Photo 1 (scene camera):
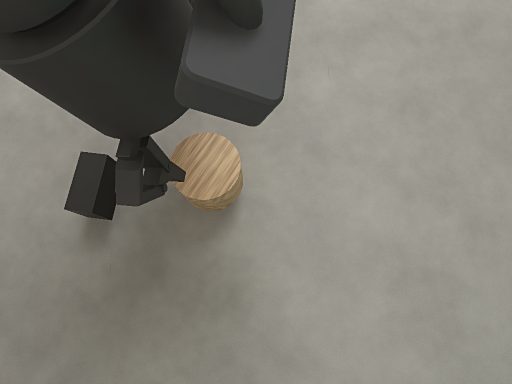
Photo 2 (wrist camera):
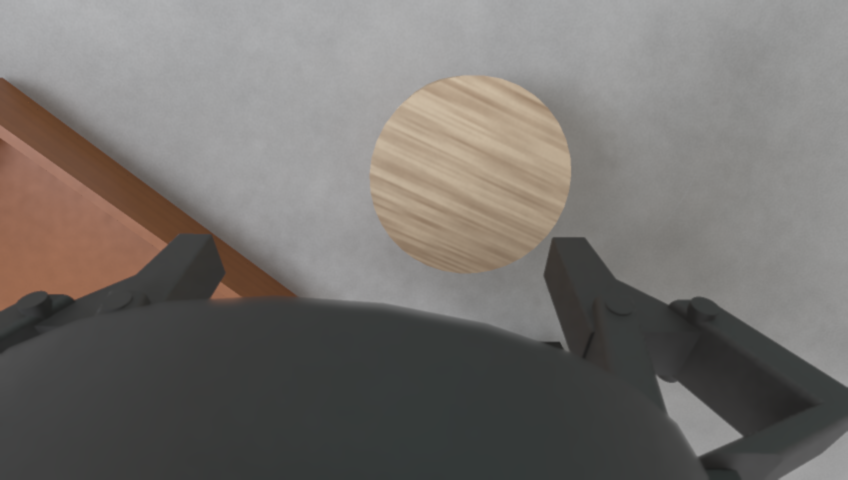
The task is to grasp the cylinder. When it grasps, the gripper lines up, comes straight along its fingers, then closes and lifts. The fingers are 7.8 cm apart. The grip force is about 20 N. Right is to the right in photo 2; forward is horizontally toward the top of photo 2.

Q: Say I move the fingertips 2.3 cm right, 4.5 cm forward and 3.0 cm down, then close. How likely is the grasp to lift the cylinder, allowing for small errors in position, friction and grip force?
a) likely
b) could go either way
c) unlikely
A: c

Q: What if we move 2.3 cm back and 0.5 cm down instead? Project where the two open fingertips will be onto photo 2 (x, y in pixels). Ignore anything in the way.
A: [243, 324] and [532, 327]
